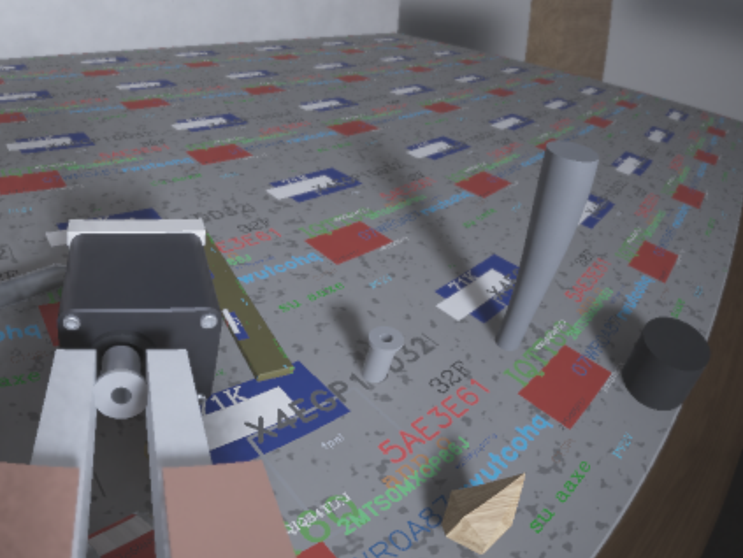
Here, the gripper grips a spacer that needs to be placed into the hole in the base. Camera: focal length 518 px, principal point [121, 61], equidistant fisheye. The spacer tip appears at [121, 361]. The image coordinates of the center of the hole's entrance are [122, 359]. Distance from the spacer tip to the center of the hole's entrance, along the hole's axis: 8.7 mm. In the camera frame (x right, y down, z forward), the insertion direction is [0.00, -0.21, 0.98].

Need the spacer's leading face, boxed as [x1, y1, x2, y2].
[102, 345, 139, 377]

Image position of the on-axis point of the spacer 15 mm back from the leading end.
[121, 381]

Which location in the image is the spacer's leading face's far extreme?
[121, 377]

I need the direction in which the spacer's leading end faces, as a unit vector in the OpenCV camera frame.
[0.00, 0.11, 0.99]

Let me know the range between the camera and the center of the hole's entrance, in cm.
20.0 cm

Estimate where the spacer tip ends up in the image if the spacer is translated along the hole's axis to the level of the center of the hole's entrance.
[121, 345]

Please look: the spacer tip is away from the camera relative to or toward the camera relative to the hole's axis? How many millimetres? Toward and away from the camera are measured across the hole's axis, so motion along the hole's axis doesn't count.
7.4 mm toward

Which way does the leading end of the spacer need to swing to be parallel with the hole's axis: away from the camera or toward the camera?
Toward
